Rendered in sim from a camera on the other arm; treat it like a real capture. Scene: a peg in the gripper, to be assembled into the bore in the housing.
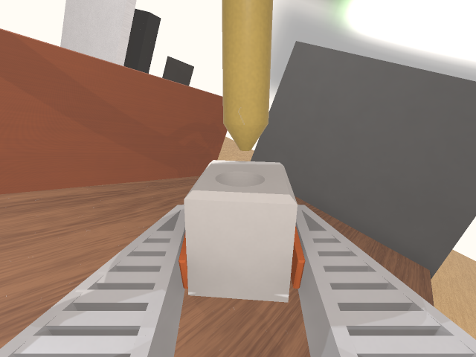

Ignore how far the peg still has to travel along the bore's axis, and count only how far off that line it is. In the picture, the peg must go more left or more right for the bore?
More left
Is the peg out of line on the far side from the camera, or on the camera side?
On the far side from the camera, 3 mm.
